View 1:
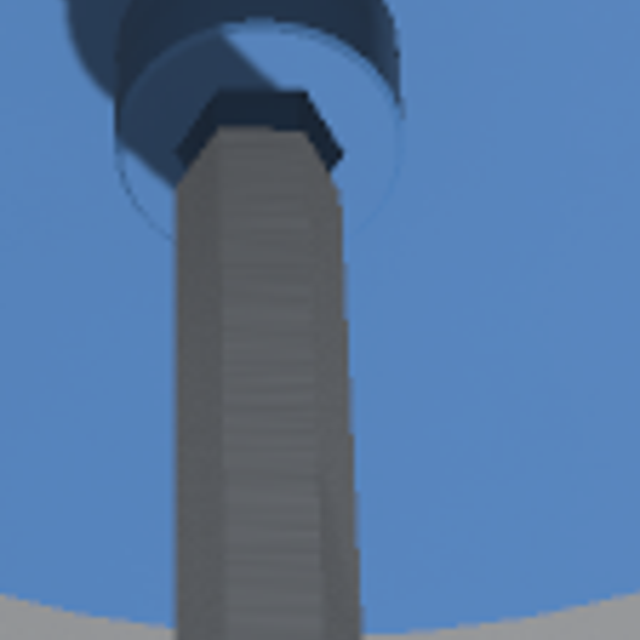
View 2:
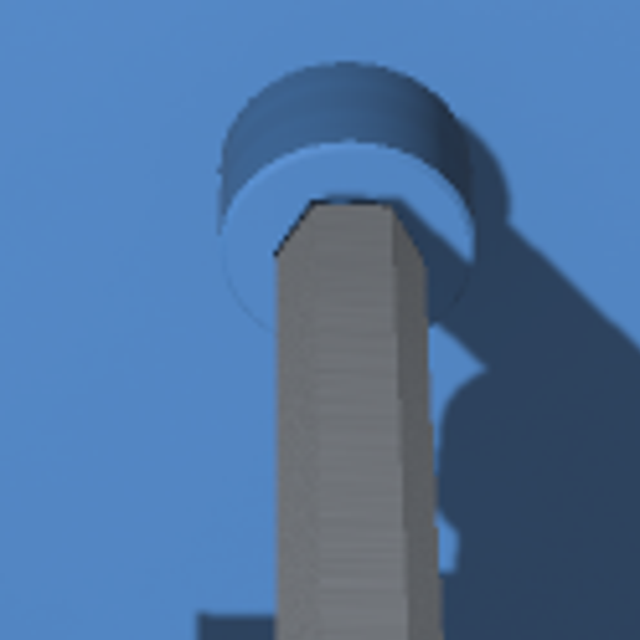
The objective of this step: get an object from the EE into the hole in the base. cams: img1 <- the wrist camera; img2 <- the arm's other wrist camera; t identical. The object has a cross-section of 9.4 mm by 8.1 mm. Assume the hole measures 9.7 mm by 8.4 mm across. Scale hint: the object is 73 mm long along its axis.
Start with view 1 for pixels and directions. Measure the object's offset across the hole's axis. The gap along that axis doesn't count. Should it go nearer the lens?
Yes

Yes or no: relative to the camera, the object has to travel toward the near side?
Yes

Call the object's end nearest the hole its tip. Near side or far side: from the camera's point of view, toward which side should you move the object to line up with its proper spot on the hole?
Near side
